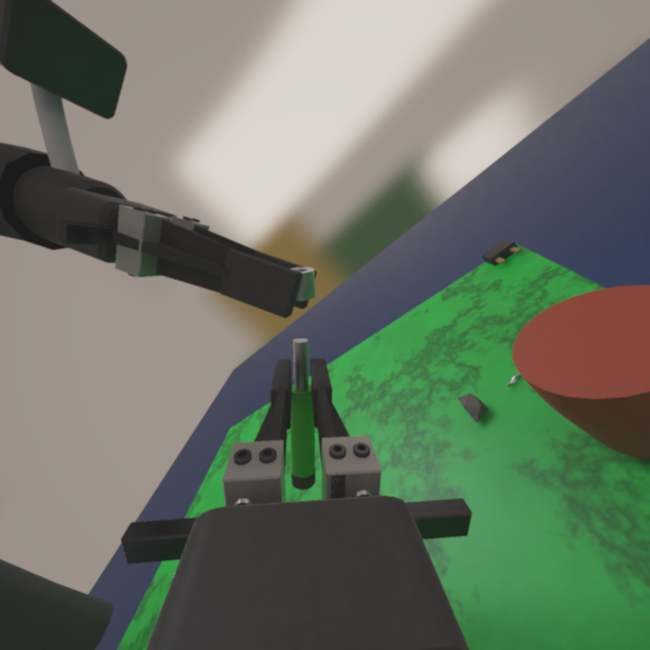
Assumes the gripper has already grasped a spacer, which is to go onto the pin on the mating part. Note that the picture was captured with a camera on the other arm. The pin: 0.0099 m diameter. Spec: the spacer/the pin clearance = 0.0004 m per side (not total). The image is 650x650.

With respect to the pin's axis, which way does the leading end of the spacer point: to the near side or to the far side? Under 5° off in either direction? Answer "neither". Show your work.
If it were straight, the spacer would be seen about 83° from end-on
It's seen about 74° from end-on
Its rear end leans 83 - 74 = 9° to the near side, so its leading end points to the far side
So: far side
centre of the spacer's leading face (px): (300, 296)
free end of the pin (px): (300, 340)
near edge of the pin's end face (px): (300, 342)
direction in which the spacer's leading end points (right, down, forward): [0.06, 0.92, 0.39]
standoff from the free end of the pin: 30.3 mm
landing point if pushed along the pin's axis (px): (301, 346)
